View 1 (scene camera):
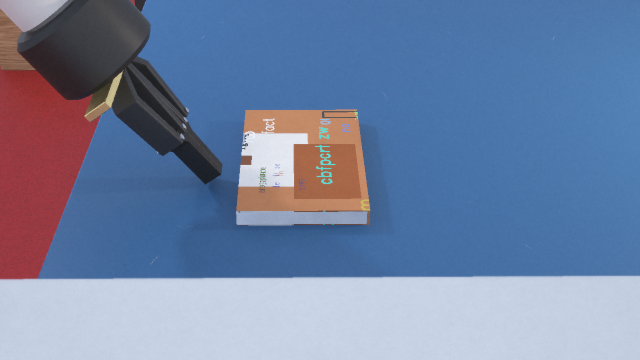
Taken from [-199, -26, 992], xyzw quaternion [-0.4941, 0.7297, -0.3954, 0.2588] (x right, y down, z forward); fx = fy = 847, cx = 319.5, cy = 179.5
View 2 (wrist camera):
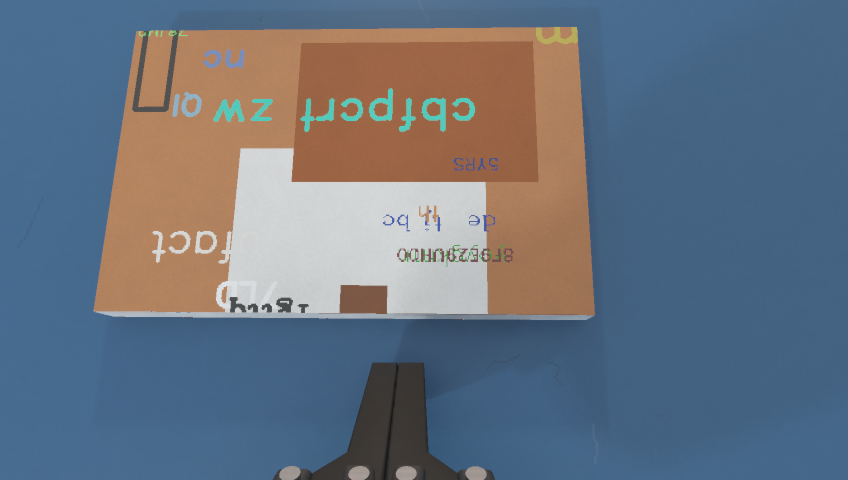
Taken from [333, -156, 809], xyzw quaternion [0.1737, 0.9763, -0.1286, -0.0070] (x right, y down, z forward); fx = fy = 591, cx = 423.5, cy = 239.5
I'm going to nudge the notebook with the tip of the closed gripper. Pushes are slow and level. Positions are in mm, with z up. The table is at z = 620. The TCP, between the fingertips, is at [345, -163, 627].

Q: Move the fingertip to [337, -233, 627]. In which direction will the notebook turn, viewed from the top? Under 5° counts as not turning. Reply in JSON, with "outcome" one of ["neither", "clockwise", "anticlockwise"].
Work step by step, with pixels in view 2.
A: The push goes from [398, 385] to [352, 173].
In view 2, it goes mostly up.
The center of mass is at [350, 169].
The push's line passes through the center of mass.
Pushing up, through the center of mass, slides it with almost no turn.
Answer: {"outcome": "neither"}
